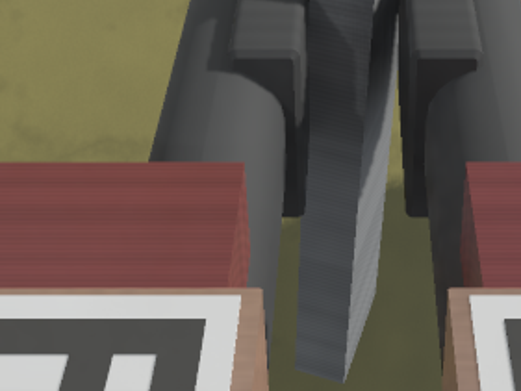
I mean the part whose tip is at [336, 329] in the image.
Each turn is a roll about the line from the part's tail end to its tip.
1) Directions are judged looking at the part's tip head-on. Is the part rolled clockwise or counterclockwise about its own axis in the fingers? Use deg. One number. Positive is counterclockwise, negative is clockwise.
16
